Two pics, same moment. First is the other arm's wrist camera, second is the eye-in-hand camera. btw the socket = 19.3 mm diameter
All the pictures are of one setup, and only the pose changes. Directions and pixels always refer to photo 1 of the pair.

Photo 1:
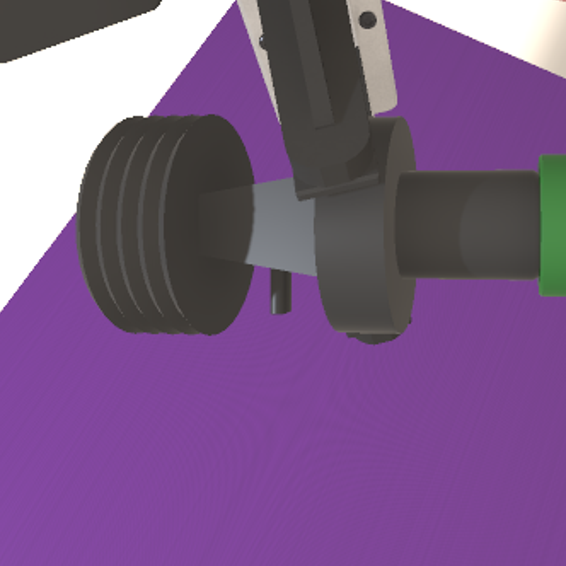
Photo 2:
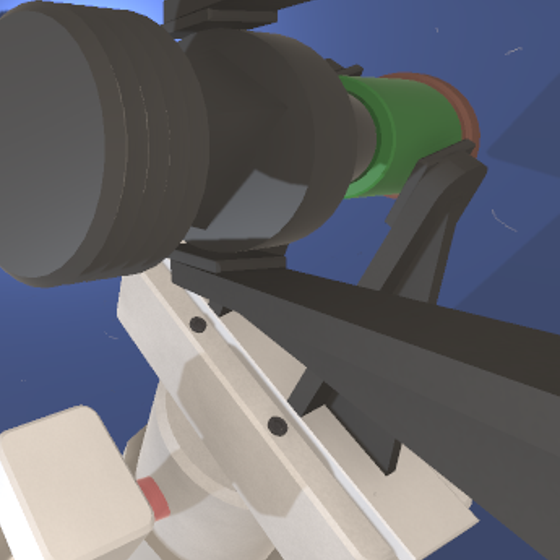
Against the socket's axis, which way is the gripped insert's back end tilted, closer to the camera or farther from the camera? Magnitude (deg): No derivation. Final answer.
0.0°
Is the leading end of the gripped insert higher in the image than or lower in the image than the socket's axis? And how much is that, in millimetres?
0 mm
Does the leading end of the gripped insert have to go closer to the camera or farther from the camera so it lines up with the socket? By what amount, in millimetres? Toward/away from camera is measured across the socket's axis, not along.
0 mm
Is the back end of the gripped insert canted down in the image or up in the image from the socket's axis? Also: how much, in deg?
0.0°
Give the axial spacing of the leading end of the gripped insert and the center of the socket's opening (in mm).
0

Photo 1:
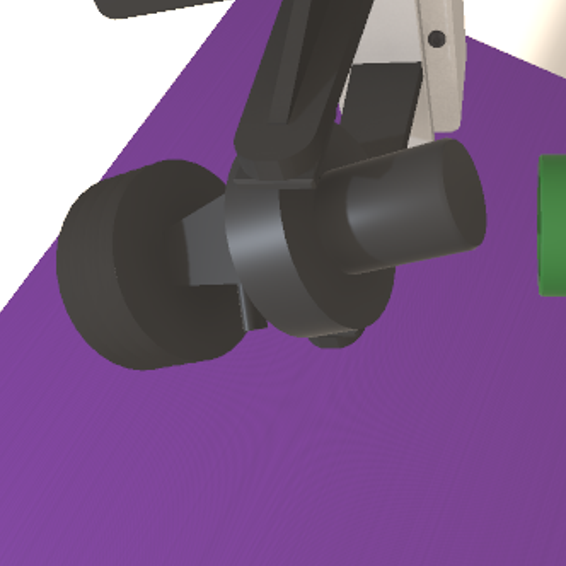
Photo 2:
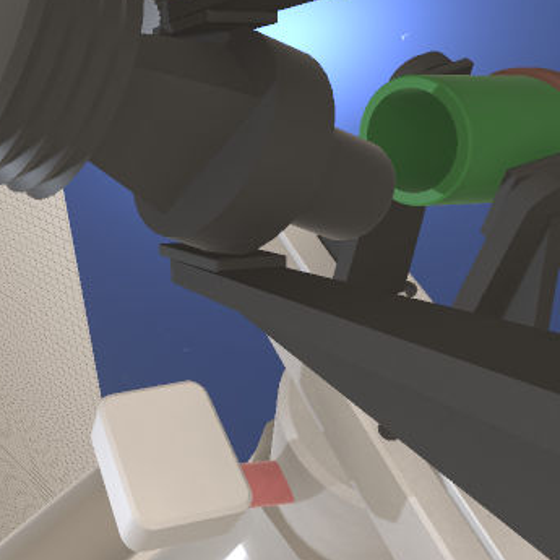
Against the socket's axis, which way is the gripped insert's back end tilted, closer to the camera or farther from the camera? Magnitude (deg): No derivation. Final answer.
16.1° farther
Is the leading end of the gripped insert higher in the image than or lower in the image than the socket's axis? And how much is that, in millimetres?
5 mm higher
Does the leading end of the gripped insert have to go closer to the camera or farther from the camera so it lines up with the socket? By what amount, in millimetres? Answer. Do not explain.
7 mm farther
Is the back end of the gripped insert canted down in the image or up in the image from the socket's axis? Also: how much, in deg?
12.3° down
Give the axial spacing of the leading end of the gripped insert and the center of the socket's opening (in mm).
12

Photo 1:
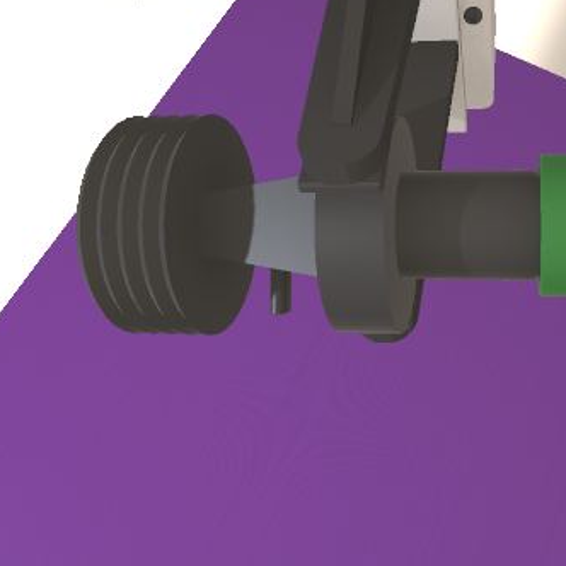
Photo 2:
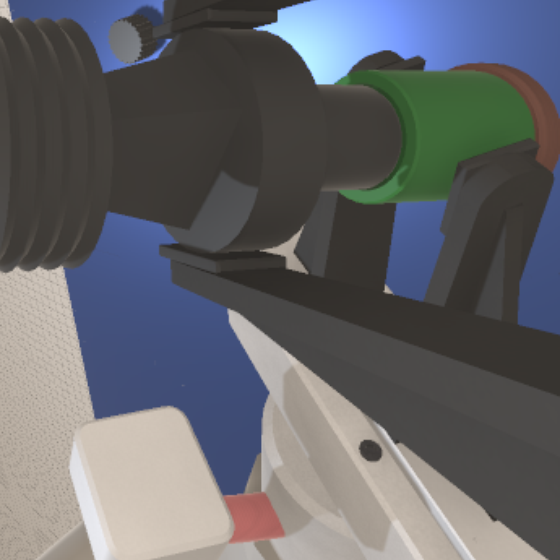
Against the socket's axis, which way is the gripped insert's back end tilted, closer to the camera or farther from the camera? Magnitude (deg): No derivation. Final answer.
0.0°
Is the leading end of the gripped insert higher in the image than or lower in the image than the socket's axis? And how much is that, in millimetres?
0 mm
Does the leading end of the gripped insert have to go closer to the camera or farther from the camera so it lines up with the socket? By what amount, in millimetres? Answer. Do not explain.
0 mm
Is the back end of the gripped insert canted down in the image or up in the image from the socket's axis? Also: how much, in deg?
0.0°
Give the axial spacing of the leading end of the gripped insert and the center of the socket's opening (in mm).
0

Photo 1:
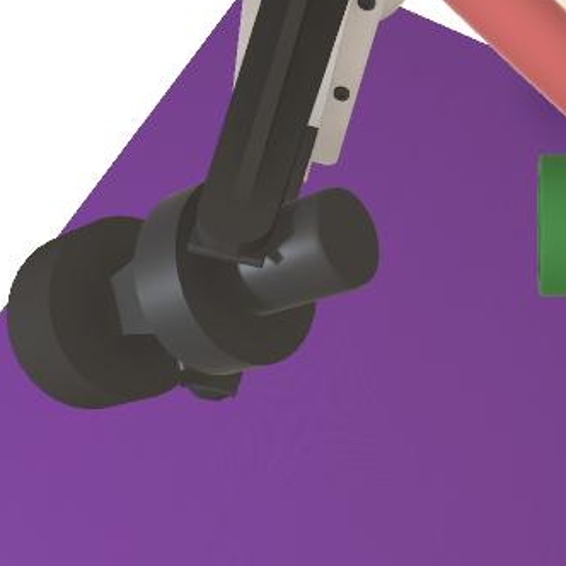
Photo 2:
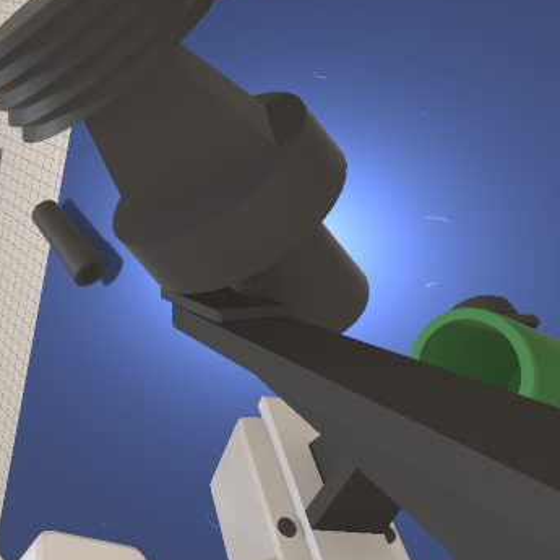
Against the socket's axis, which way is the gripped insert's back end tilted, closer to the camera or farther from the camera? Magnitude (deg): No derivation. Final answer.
21.0° farther
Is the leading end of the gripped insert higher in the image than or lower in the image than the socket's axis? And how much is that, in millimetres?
2 mm lower
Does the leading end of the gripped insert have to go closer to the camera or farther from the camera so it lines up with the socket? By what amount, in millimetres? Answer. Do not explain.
0 mm
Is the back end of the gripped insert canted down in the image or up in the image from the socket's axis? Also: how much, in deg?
15.3° down
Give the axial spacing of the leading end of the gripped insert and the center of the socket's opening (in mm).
33
